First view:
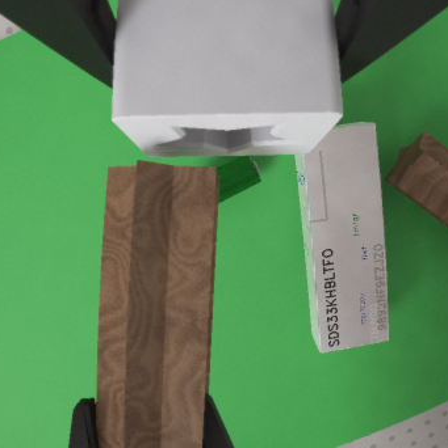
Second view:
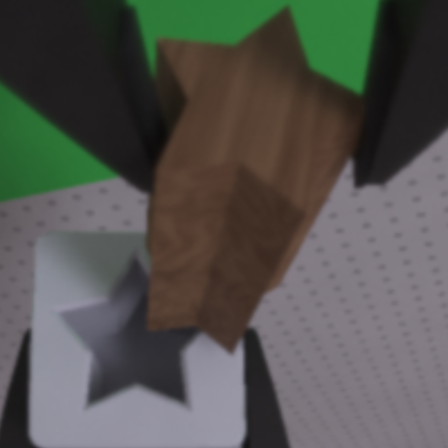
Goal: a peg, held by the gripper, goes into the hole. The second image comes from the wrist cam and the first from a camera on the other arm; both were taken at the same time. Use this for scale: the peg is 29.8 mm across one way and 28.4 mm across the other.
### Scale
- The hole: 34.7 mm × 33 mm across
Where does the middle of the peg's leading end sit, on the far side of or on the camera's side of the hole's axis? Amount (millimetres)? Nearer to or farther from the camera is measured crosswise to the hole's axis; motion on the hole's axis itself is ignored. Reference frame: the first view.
Far side, 10.0 mm
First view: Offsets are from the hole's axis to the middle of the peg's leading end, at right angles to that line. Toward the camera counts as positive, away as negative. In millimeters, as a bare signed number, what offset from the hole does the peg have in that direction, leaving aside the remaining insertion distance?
-10.0
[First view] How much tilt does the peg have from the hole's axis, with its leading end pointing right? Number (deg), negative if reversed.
4
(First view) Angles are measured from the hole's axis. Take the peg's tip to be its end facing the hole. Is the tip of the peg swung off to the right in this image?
Yes.
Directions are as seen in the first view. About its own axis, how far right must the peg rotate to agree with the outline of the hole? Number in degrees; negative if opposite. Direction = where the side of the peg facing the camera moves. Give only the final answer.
-17
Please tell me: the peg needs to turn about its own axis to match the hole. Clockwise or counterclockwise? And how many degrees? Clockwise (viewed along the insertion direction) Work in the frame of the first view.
Counterclockwise, 17°
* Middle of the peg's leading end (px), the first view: (167, 169)
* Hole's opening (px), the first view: (227, 140)
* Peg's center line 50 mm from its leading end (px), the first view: (157, 365)
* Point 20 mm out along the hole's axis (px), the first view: (229, 225)
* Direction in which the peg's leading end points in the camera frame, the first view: [0.05, -0.98, 0.21]
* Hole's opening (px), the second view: (135, 336)
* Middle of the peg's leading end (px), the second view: (206, 287)
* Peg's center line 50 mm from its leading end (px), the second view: (231, 197)
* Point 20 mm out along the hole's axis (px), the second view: (128, 312)
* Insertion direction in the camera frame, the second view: [-0.09, 0.34, 0.94]
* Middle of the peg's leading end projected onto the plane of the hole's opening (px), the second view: (205, 294)
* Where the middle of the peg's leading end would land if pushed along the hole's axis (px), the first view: (167, 148)
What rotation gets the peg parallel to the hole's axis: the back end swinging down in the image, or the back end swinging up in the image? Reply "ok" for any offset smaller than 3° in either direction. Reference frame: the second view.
ok
